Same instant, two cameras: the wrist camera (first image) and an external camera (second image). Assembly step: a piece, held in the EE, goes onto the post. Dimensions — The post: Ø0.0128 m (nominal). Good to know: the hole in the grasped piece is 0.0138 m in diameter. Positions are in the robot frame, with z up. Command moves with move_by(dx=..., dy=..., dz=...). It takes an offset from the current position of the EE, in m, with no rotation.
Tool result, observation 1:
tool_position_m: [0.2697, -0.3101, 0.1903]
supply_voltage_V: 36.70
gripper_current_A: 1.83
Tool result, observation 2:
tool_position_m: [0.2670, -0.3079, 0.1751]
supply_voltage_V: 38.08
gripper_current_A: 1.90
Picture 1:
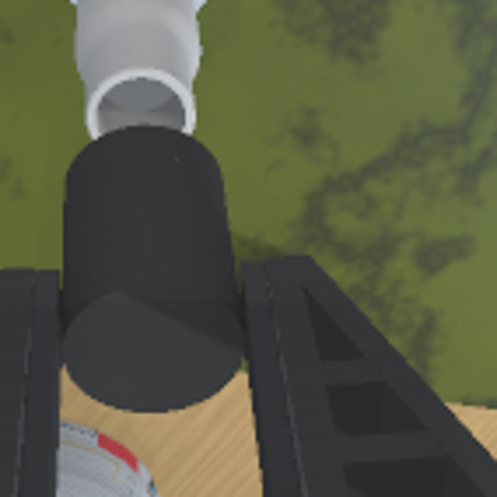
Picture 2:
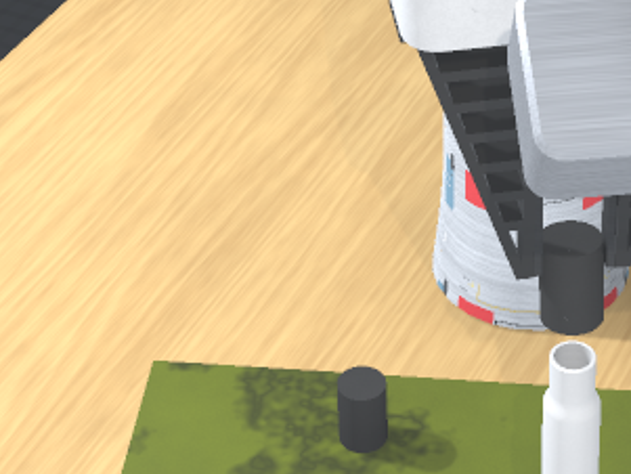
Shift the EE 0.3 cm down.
move_by(dx=0.0000, dy=0.0000, dz=-0.0030)
